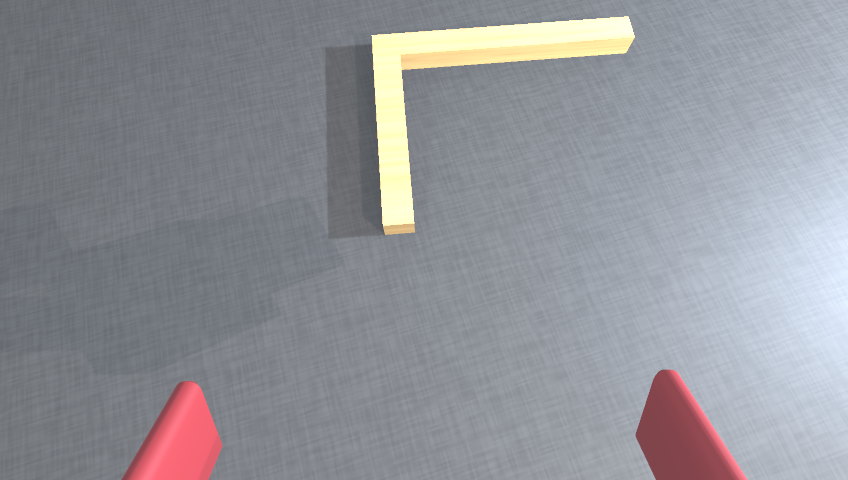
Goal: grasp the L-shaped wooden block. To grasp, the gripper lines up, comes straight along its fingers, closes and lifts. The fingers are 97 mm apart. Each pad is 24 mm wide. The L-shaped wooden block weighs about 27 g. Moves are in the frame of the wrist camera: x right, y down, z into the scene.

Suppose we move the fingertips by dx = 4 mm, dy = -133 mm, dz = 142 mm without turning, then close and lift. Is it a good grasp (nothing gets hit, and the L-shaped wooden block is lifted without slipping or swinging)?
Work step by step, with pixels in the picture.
Open fingertips: [343, 64] and [524, 60]
Their height above the table: 14 mm
Way in: clear.
The fingers overlap it by 11 mm from their tips.
Width at the pads: 14 mm
Once gripped, the pads press on it head-on.
Weight: about 27 g
Center of mass: [459, 81]
The pads can hold that.
Answer: Yes.
